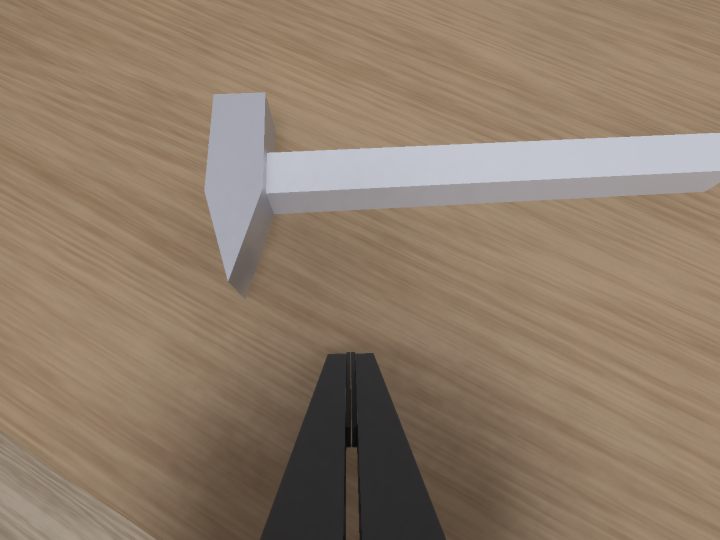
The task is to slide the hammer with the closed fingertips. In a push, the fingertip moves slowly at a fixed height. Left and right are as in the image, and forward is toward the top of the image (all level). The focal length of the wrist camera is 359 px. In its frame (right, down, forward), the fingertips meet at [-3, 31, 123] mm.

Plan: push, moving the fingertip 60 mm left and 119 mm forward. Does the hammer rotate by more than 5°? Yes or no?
Yes
